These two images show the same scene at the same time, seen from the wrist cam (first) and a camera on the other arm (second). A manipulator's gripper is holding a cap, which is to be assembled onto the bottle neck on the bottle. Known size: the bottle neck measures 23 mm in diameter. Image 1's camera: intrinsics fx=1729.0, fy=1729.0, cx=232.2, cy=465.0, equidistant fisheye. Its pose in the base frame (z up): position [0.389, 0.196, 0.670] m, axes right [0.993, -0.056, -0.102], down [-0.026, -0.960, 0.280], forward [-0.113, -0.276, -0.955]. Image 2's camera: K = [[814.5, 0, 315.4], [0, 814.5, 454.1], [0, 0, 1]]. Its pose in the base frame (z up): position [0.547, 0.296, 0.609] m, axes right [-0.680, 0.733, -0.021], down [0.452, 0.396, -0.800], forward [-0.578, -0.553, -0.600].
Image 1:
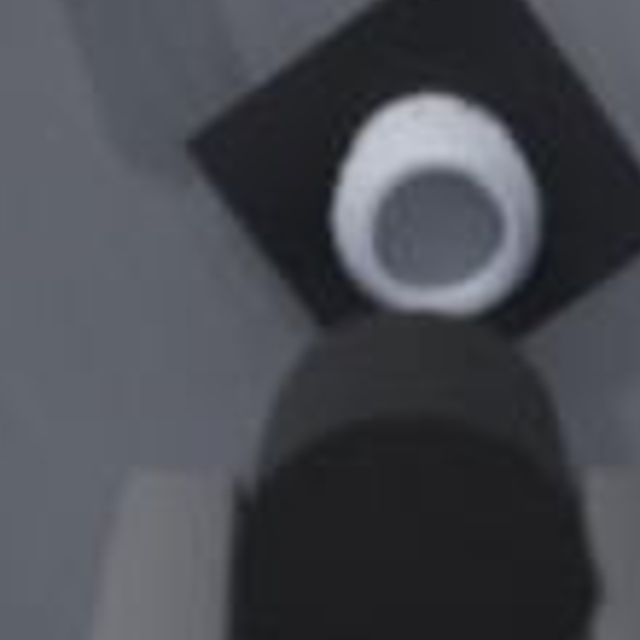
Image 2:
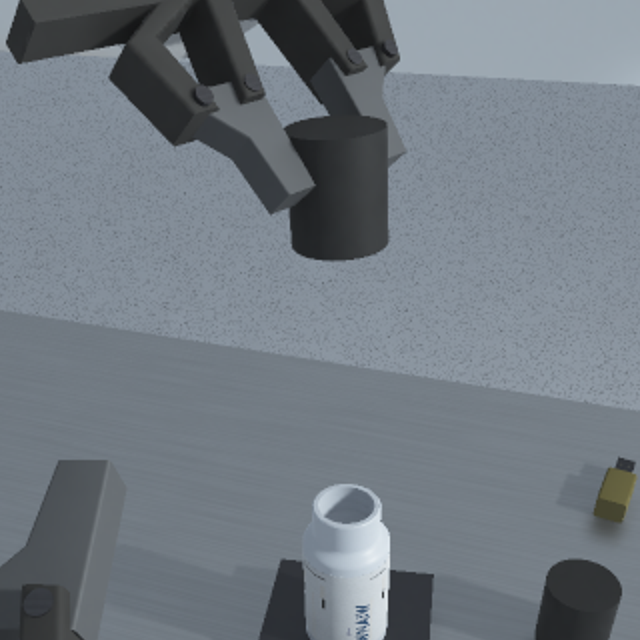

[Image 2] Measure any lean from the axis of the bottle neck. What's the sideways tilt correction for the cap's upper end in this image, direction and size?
Right, 2°
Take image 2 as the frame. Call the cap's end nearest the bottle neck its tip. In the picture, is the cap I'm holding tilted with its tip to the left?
No
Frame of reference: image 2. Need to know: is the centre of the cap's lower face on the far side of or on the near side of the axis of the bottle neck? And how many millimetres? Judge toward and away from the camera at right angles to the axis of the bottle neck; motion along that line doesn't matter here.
6.7 mm to the far side
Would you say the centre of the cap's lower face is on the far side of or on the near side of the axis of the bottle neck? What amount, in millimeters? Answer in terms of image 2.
6.7 mm to the far side
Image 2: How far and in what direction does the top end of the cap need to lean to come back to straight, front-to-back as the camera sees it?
3° toward the camera
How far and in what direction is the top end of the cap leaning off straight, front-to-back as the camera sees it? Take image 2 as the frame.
3° away from the camera
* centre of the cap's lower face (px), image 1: [413, 450]
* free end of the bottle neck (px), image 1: [439, 235]
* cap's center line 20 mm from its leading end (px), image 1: [411, 534]
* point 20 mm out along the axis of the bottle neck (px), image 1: [441, 259]
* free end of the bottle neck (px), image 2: [346, 504]
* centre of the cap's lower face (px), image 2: [340, 243]
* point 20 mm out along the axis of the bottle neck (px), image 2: [346, 456]
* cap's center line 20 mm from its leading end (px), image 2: [336, 169]
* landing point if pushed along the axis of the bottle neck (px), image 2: [340, 492]
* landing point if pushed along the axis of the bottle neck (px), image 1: [413, 277]
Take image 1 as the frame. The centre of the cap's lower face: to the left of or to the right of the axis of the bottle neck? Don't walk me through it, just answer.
left
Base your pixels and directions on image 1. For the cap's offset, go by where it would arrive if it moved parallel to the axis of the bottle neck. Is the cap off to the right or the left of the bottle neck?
It's off to the left.
